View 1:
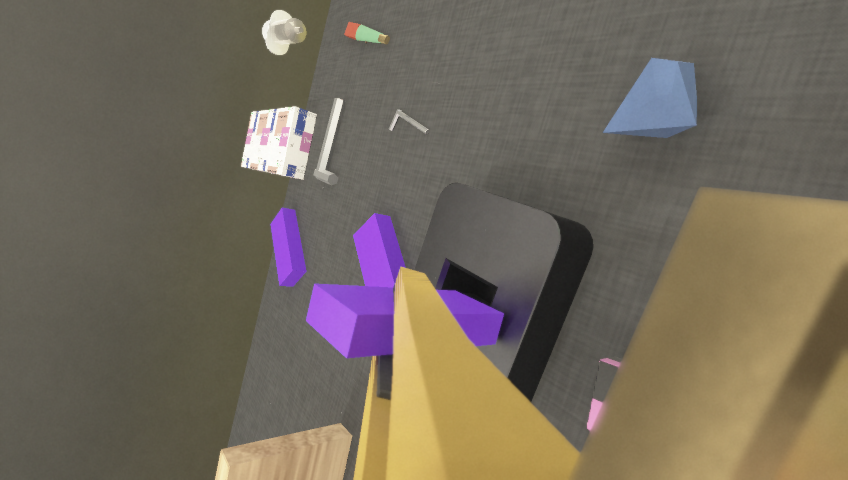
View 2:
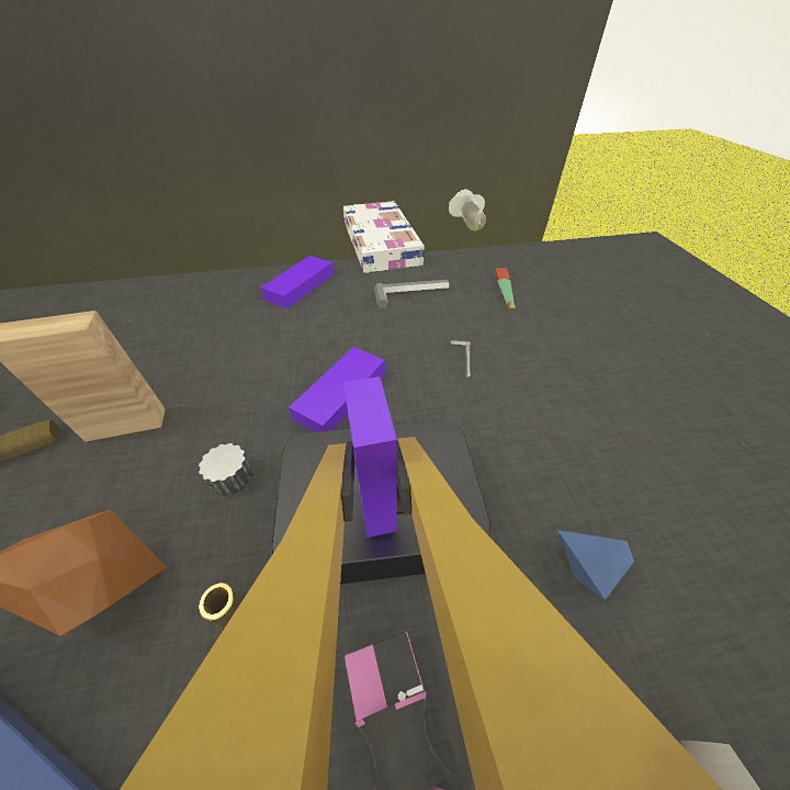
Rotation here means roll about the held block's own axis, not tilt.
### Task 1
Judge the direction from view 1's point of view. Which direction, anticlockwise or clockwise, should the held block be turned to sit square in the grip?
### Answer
Clockwise
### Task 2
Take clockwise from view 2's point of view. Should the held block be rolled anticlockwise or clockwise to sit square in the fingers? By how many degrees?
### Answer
Clockwise, 6°
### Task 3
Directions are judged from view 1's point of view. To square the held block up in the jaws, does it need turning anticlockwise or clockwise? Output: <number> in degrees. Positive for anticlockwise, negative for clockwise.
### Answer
-6
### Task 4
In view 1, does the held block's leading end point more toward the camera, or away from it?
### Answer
Away
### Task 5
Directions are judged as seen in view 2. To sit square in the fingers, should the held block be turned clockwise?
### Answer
Yes
